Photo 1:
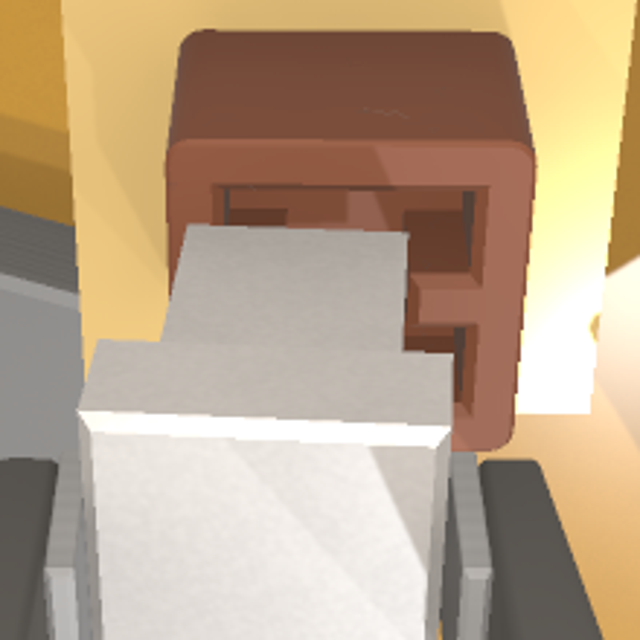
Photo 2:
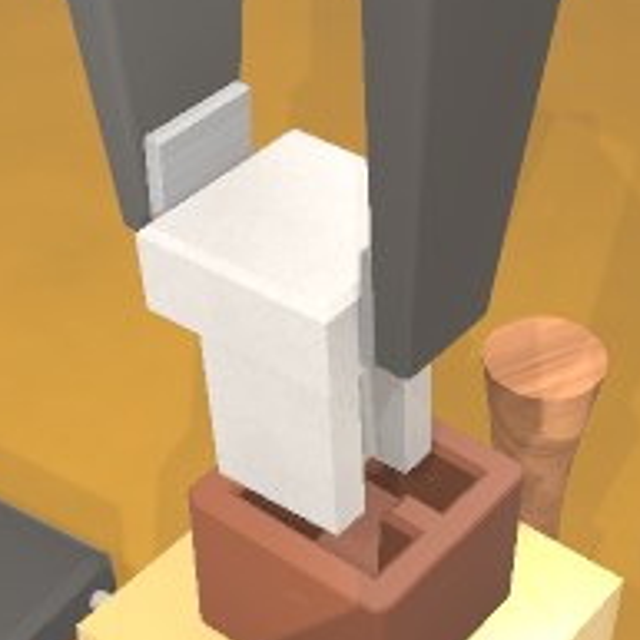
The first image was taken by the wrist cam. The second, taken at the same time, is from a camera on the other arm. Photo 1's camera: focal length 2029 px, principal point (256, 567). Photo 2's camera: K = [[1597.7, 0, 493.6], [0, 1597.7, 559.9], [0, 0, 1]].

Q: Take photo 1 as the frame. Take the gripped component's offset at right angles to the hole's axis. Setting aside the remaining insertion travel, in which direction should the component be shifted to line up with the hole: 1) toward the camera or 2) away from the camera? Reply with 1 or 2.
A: 1
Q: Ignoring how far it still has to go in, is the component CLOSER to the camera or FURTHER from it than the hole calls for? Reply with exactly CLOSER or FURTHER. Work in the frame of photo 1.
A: FURTHER
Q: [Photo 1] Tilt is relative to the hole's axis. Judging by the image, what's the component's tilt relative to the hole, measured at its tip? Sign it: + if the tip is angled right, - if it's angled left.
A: 3.7°
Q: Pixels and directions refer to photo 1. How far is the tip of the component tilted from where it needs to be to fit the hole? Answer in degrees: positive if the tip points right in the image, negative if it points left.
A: +3.7°
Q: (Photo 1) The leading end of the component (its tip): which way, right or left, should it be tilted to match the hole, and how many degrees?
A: Left, 3.7°
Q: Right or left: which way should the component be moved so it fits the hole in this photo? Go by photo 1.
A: right
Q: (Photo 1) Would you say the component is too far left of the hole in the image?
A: Yes
